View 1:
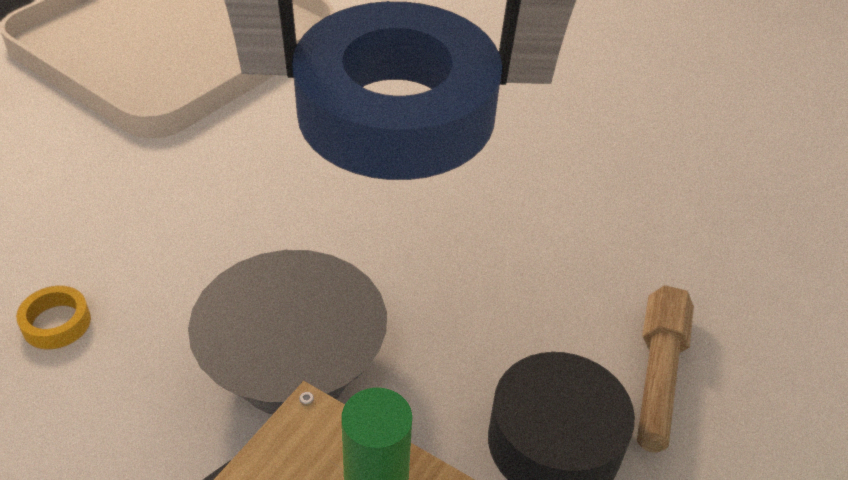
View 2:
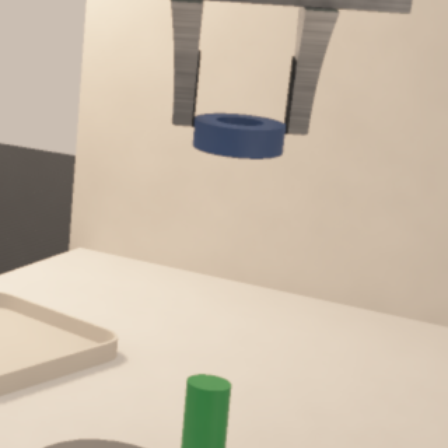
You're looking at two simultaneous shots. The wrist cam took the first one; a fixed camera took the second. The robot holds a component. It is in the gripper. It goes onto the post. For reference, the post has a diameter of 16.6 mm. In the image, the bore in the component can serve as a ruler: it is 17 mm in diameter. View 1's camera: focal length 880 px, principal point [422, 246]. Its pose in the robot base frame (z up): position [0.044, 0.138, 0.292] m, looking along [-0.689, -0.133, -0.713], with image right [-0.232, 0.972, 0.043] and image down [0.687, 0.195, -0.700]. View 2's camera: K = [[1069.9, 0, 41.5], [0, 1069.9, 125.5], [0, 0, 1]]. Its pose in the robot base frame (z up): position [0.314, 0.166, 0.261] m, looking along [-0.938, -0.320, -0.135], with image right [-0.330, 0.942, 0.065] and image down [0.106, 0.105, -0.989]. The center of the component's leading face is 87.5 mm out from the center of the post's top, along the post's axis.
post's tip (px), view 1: [376, 416]
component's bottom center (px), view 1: [396, 112]
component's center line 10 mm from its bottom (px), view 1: [397, 62]
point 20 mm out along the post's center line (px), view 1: [377, 364]
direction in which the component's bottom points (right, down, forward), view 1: [-0.04, 0.66, 0.75]
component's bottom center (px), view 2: [237, 149]
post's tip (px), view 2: [209, 382]
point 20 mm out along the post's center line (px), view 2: [213, 330]
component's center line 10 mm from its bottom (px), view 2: [239, 122]
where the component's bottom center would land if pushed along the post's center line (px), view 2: [216, 382]
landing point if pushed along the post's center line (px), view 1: [388, 415]
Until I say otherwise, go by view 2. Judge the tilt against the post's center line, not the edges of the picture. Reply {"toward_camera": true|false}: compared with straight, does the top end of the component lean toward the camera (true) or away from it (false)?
{"toward_camera": true}
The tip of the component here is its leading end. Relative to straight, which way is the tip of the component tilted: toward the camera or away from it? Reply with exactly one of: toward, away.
away
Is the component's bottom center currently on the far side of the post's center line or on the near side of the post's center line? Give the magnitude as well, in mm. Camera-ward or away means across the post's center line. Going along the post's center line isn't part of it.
0.8 mm to the far side
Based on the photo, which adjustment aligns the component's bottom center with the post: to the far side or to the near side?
near side
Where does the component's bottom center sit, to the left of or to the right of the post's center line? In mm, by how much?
2.6 mm right
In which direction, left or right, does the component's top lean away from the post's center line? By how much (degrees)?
0°
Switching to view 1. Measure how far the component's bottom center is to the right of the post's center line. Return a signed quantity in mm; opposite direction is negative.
2.7
